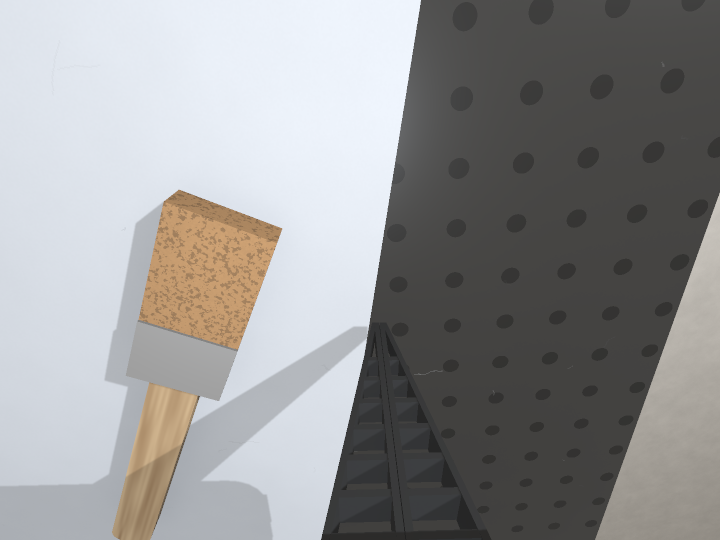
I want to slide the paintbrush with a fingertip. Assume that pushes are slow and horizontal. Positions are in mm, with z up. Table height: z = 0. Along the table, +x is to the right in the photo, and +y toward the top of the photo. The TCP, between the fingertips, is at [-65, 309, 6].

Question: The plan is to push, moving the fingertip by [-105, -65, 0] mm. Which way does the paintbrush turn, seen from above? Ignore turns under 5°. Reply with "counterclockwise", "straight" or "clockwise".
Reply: clockwise

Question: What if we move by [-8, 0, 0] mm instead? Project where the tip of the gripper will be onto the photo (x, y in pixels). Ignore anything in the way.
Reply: [357, 328]

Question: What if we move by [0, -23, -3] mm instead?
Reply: [377, 369]
